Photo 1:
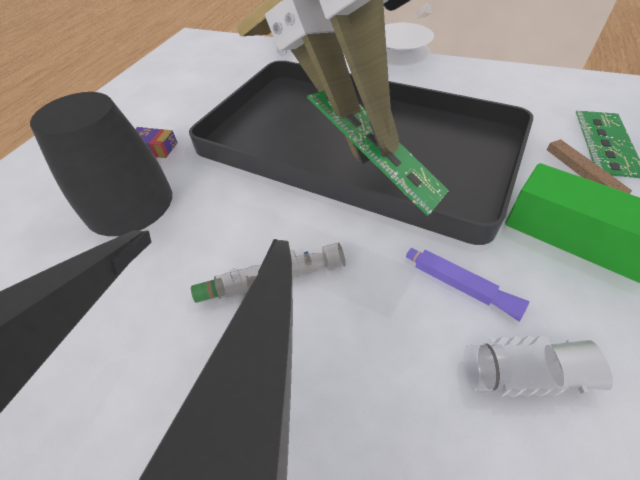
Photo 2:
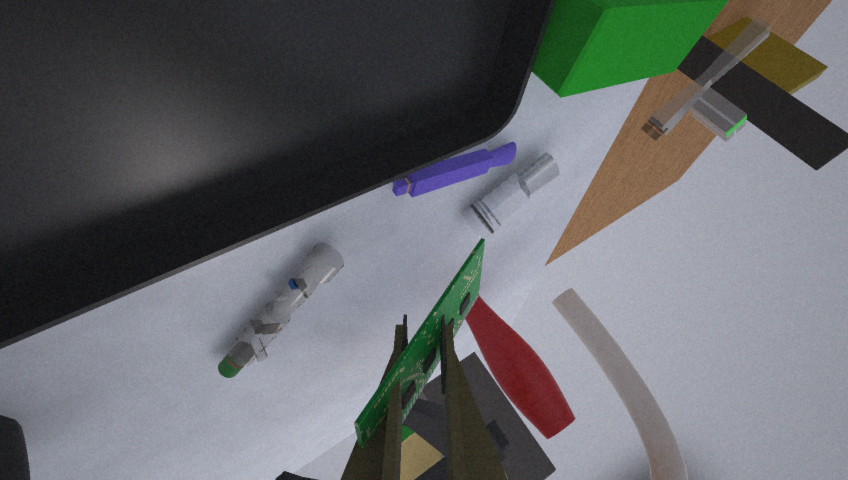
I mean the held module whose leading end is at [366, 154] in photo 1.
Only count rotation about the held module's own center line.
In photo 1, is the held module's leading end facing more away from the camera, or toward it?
toward
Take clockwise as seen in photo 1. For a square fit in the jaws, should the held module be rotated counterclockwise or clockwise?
clockwise
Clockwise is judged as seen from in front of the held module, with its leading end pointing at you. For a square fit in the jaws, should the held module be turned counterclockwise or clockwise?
clockwise
